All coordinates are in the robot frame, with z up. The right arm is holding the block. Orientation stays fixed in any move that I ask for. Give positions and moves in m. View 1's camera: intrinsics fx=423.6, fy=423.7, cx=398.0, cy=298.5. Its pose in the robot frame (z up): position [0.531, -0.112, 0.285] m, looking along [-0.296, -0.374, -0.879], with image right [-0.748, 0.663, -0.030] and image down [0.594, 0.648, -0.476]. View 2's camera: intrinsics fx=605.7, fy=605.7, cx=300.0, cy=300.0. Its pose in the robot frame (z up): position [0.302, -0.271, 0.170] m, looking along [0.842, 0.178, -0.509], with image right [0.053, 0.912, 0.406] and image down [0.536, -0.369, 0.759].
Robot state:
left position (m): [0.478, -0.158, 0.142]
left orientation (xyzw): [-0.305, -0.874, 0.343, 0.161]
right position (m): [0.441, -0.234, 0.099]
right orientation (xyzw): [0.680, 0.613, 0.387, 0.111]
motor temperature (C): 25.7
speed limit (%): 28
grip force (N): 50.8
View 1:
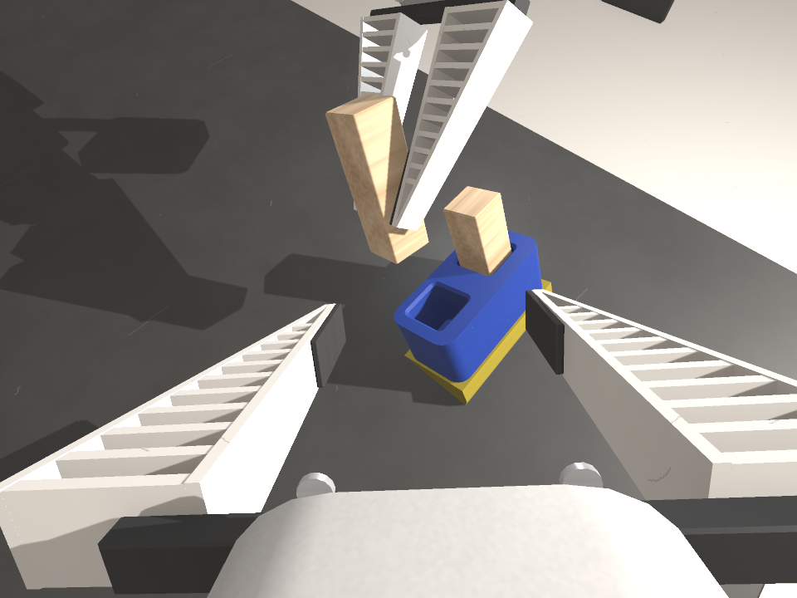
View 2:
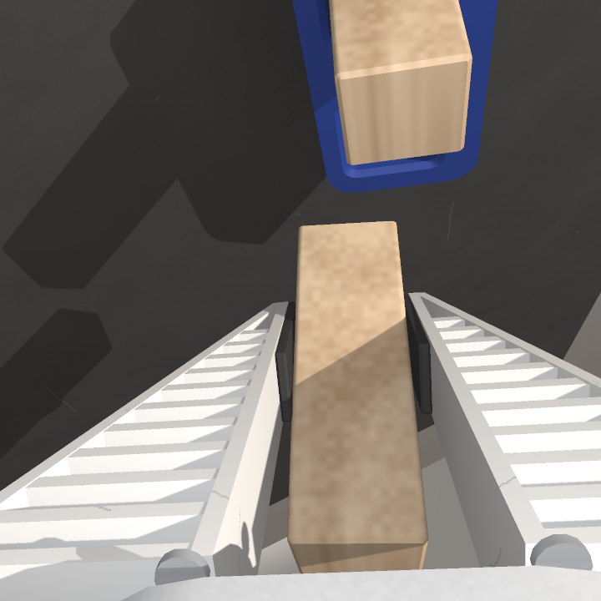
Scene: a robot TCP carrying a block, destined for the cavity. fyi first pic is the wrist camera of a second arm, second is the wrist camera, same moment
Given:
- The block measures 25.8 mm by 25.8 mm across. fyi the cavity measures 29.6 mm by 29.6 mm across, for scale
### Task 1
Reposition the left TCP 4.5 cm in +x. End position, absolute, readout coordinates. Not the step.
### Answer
[0.523, -0.158, 0.142]
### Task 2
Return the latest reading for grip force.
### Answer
50.8 N
